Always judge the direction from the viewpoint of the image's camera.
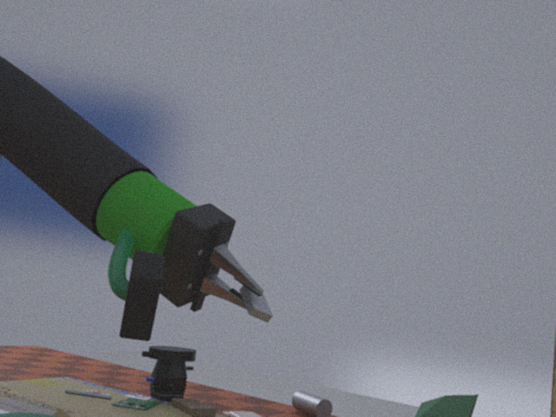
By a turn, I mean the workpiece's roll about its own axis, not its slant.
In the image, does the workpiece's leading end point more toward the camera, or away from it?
toward
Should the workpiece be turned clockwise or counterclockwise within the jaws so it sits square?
counterclockwise
